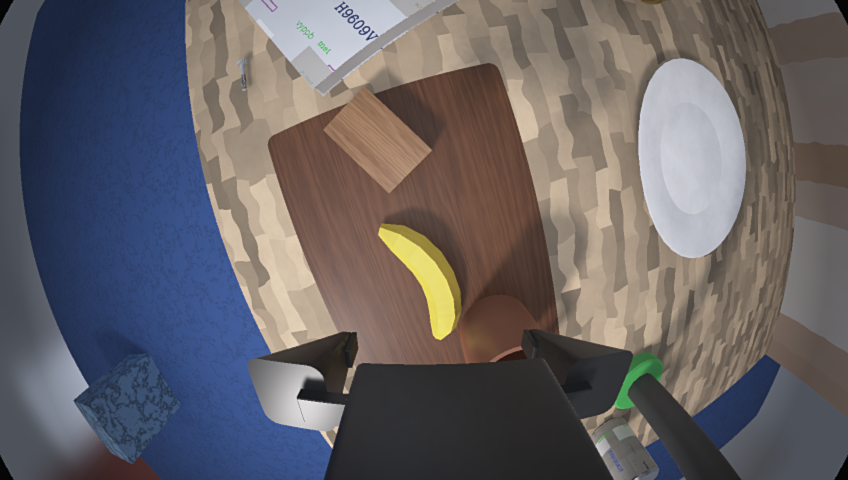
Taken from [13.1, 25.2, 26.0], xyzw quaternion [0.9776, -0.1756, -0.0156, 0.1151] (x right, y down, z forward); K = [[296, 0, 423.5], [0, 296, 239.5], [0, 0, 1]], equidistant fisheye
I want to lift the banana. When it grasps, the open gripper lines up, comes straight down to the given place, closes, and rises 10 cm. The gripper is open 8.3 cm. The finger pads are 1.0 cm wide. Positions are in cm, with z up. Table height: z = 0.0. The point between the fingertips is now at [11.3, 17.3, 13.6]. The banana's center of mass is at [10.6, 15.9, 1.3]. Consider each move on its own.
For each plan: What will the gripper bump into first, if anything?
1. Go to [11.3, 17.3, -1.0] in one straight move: The table
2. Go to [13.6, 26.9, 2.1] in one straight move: The wooden block
